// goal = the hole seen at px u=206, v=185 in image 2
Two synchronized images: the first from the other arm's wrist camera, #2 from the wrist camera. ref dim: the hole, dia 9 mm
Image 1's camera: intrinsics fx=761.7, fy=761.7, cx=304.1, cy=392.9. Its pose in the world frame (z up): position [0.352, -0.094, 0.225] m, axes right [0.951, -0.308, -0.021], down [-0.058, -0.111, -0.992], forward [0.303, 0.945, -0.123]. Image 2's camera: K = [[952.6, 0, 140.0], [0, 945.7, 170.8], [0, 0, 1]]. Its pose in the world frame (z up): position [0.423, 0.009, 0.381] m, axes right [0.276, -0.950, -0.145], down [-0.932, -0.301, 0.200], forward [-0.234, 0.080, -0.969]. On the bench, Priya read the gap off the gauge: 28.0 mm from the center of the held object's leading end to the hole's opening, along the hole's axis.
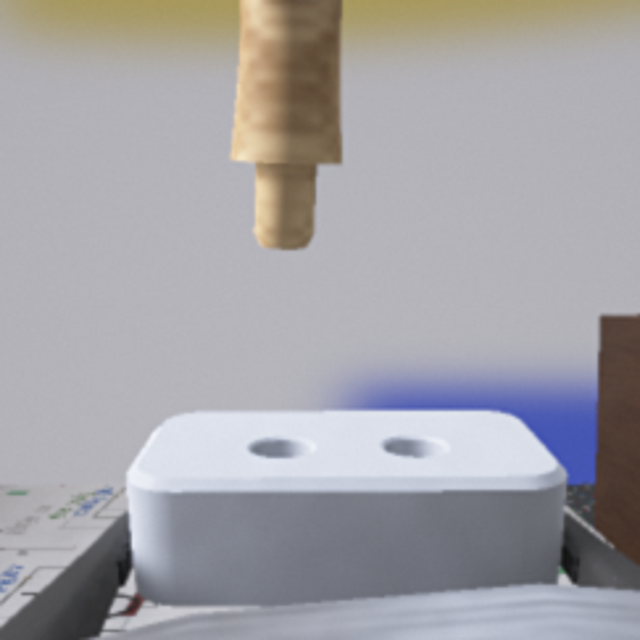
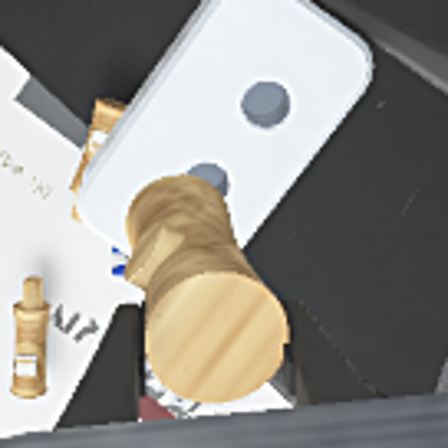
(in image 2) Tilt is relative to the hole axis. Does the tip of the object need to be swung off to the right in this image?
Yes.
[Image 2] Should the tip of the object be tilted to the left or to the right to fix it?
The tip should be tilted to the right.
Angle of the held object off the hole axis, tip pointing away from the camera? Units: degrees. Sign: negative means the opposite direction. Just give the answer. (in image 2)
-1
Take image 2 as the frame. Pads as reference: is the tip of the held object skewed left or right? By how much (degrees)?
5° left
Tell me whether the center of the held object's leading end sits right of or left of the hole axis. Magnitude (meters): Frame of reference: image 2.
0.0066 m left
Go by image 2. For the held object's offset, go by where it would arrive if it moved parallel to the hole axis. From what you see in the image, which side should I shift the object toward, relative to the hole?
The right
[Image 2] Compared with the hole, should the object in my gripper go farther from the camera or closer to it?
It should go farther from the camera.
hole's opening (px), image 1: [281, 446]
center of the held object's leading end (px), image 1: [283, 245]
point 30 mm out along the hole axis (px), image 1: [277, 235]
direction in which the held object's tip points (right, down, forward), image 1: [-0.04, 0.94, 0.33]
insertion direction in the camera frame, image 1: [0.01, 0.97, 0.26]
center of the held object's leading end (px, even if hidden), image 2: [170, 201]
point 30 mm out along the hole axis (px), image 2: [214, 237]
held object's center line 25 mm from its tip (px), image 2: [188, 255]
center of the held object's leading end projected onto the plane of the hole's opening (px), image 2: [169, 157]
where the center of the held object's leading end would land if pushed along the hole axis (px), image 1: [287, 428]
